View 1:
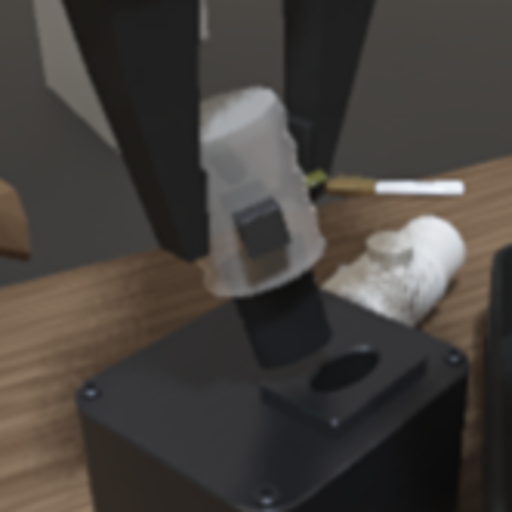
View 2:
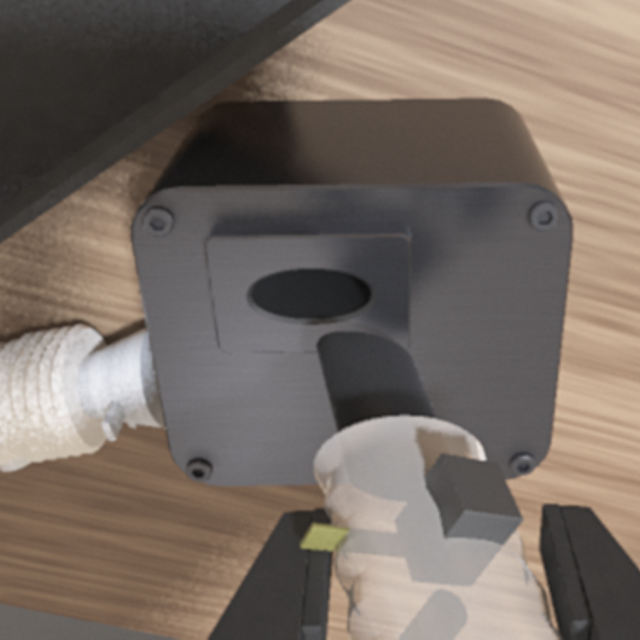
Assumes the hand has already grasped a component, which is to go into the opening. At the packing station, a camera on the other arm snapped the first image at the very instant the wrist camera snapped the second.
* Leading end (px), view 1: [296, 351]
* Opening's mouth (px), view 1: [345, 368]
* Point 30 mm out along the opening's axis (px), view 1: [345, 247]
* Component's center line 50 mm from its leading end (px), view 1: [225, 148]
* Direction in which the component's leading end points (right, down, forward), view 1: [0.24, 0.75, 0.62]
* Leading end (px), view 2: [364, 350]
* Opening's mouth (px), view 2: [311, 297]
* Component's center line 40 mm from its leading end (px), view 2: [437, 572]
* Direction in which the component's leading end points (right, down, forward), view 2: [-0.25, -0.53, 0.81]
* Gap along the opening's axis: 6.4 mm
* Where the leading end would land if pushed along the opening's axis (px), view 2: [365, 327]
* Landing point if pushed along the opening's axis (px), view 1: [297, 375]
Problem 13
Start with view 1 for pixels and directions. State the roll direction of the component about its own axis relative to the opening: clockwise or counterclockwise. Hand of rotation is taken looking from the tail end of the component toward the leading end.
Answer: Clockwise
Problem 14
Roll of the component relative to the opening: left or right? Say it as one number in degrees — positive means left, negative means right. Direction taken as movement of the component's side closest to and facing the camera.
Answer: 27.7
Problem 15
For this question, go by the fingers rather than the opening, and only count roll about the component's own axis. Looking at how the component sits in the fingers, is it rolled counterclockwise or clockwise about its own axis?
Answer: Clockwise
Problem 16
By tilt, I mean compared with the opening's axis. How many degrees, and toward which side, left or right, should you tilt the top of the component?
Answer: 13.8 degrees, right
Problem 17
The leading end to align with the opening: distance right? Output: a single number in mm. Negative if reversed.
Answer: 10.5
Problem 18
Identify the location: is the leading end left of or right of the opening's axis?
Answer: Left
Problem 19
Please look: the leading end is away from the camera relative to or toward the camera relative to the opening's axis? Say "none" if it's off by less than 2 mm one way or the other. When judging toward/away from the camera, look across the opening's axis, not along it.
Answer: Toward
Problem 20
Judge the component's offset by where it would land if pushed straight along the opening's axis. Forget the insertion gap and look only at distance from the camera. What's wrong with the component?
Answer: Too close to the camera.
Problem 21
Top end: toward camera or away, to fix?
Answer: away
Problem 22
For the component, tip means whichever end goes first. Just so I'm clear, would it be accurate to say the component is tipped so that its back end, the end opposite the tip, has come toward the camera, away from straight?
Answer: Yes
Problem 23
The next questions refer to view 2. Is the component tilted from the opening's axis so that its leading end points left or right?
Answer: Left
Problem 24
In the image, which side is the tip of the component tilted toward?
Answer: Left
